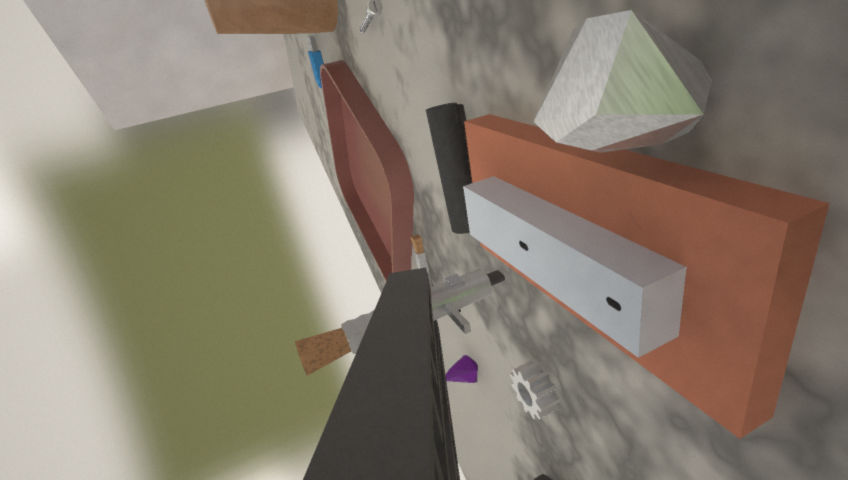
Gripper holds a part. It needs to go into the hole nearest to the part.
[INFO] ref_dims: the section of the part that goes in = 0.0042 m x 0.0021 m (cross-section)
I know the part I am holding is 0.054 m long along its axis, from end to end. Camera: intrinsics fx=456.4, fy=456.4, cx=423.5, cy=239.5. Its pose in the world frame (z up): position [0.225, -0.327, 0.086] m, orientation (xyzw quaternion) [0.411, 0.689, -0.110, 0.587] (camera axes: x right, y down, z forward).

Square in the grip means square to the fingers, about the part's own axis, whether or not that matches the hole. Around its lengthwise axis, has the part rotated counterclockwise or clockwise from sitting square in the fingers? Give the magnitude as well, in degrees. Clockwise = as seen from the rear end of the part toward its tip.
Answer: Can't tell exactly from this view: probably between 24° clockwise and 5° counterclockwise. I'd look again from closer, or from another side.

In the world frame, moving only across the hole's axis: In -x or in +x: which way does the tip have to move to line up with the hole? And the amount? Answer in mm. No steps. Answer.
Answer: +x, 4.2 mm

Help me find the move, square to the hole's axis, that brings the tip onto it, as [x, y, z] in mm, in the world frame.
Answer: [4.2, -9.1, 0.0]

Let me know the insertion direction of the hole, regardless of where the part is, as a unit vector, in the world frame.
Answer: [0.00, 0.00, -1.00]

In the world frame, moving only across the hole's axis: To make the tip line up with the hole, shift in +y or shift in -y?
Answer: -y

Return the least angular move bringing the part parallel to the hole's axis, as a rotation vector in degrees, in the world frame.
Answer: [0, 0, 0]

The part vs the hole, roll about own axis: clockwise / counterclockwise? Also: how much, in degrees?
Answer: Unclear from this view: probably between 8° clockwise and 21° counterclockwise. A closer look or another angle would help.

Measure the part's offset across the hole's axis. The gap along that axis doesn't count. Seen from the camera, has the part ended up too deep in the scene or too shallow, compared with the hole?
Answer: Too shallow

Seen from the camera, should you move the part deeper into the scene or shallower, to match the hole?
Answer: Deeper

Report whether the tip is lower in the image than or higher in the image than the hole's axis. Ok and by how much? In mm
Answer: Lower, 5.1 mm
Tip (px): (500, 275)
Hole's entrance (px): (523, 245)
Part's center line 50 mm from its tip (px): (317, 351)
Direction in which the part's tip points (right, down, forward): [0.90, -0.33, 0.29]
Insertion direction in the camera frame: [0.90, -0.33, 0.29]
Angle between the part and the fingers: 67°
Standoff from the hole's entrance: 14.1 mm
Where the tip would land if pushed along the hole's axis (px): (544, 256)
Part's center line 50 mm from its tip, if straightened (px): (317, 351)
